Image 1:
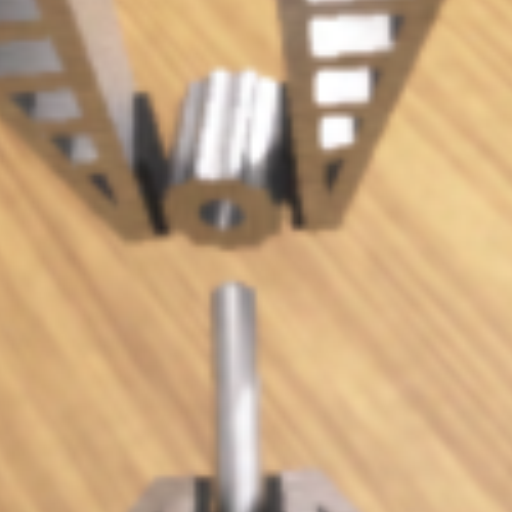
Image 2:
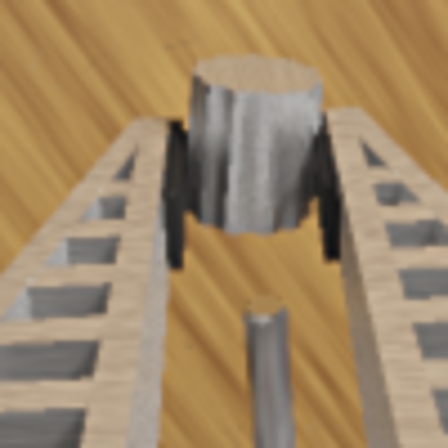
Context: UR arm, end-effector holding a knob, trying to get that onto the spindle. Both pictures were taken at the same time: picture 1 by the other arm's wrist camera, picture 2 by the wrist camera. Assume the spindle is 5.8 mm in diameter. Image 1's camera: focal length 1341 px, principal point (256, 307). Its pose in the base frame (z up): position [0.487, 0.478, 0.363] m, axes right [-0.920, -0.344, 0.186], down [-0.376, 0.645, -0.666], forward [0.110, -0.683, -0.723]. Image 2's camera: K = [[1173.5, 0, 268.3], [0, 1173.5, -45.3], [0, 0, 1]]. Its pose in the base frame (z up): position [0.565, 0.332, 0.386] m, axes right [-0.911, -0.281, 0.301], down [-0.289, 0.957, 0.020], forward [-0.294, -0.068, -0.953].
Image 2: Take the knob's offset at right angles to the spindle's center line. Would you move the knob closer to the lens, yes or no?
Yes
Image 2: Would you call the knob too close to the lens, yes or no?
No
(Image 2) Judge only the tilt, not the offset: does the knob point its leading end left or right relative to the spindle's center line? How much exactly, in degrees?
Left, 8 degrees
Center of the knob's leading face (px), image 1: (221, 214)
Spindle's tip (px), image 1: (232, 290)
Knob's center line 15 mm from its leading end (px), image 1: (235, 126)
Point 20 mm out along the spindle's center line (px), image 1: (228, 156)
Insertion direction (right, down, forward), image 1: [0.03, 0.88, -0.47]
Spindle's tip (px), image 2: (264, 305)
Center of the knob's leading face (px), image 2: (246, 207)
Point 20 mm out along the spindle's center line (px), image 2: (254, 164)
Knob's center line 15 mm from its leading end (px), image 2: (255, 94)
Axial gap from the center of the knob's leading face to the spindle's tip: 12.7 mm
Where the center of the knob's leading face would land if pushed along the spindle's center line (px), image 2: (253, 295)
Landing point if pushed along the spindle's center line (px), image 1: (223, 300)
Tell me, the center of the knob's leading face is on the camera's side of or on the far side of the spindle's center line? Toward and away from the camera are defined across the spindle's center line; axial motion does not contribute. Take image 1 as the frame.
Far side
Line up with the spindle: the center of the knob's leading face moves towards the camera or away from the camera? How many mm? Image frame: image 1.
Towards, 2.6 mm
